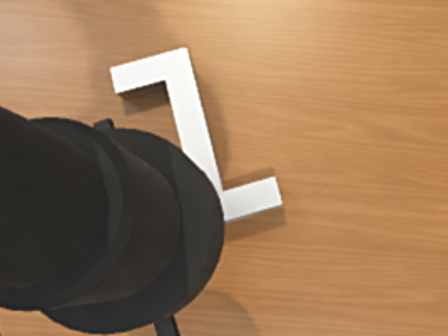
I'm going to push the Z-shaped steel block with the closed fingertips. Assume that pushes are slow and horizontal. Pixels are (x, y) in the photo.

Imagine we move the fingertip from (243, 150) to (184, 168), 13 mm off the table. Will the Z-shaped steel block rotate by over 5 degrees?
Yes
